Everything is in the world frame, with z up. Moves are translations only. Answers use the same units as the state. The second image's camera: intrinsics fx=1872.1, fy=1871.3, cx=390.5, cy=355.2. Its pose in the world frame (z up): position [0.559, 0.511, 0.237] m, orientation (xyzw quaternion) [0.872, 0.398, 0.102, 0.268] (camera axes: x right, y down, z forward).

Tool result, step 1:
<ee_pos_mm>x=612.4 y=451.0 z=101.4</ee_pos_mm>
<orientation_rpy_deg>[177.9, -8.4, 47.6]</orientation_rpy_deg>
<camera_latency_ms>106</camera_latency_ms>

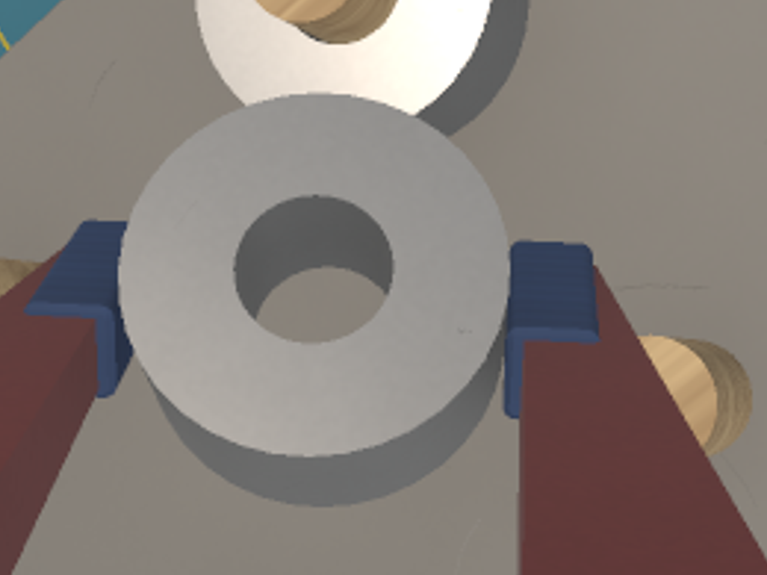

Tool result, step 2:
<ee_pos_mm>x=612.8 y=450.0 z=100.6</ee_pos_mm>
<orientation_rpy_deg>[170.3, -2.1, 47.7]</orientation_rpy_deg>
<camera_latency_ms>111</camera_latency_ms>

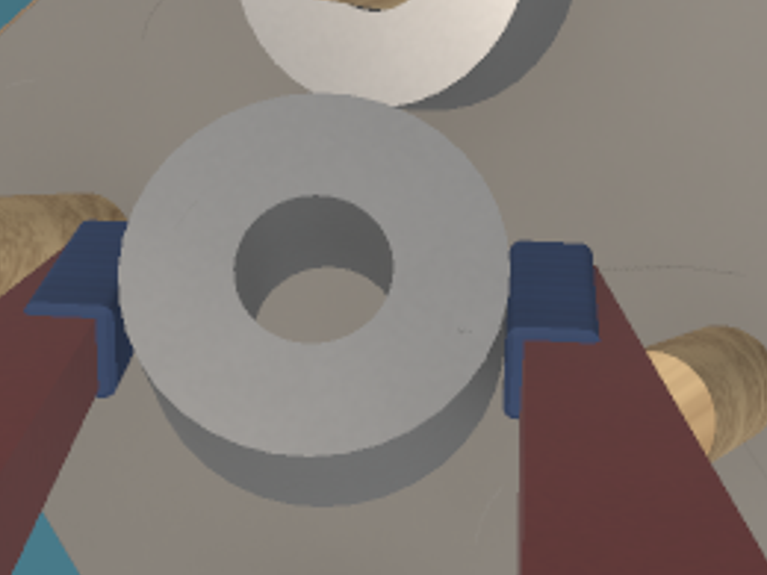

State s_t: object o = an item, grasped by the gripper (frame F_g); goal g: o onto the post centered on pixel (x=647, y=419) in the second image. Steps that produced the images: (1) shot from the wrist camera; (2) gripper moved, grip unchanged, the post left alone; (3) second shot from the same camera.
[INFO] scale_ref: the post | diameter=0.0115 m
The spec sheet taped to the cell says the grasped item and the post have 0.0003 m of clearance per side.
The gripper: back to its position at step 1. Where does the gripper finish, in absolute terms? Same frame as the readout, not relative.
x=612.4 y=451.0 z=101.4

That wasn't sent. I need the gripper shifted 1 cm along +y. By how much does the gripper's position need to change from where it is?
x=0.0 y=10.0 z=0.0

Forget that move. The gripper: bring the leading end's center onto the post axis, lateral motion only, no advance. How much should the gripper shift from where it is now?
x=16.6 y=16.2 z=11.1
